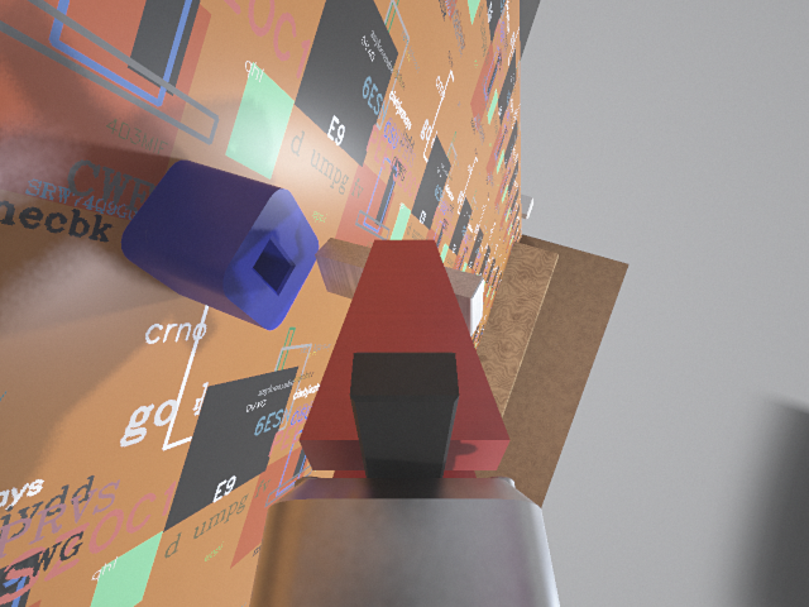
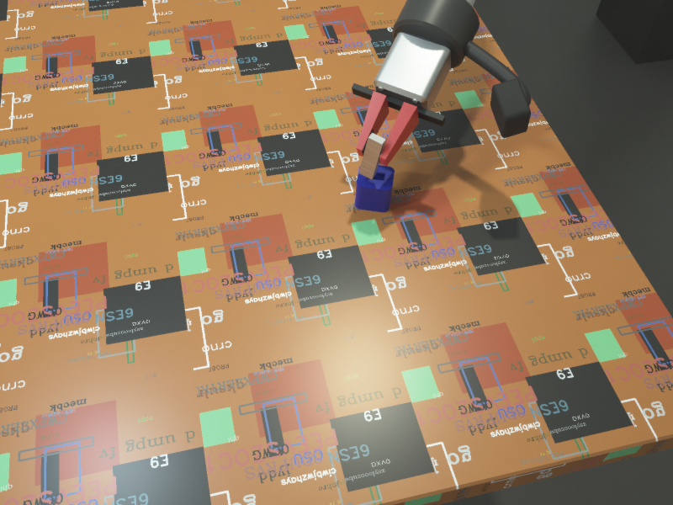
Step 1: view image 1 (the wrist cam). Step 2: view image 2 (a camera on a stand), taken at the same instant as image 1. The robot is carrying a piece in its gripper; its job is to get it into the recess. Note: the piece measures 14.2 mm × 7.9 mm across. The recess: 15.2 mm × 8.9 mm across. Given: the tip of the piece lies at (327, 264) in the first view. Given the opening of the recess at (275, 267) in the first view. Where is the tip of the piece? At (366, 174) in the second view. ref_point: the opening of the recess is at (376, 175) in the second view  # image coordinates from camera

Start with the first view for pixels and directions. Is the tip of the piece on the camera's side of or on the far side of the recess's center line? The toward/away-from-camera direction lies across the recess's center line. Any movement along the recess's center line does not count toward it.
far side
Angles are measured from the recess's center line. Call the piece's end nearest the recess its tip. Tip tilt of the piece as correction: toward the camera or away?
As correction, the tip should be tilted 8° toward the camera.
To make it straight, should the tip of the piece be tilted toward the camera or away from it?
The tip should be tilted 8° toward the camera.
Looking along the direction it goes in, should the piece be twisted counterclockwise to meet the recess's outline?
Yes.
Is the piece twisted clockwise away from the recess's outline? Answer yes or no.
Yes
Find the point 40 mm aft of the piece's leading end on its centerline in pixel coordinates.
(456, 301)
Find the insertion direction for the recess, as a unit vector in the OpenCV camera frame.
[-0.91, -0.32, 0.26]
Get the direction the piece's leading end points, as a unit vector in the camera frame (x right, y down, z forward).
[-0.88, -0.27, 0.39]
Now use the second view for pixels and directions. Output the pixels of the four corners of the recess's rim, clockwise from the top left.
(368, 171), (384, 173), (383, 180), (367, 177)
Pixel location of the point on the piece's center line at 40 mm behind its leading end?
(375, 143)
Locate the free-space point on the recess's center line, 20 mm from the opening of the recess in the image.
(377, 160)
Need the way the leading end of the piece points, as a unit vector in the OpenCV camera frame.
[-0.17, 0.60, 0.78]
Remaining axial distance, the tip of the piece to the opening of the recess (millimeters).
9.0 mm
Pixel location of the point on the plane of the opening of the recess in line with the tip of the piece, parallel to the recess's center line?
(366, 180)
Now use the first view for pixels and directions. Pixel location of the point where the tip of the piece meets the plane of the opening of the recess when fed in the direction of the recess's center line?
(301, 255)
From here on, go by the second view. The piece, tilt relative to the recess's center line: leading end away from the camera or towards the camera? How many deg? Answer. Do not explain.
0°
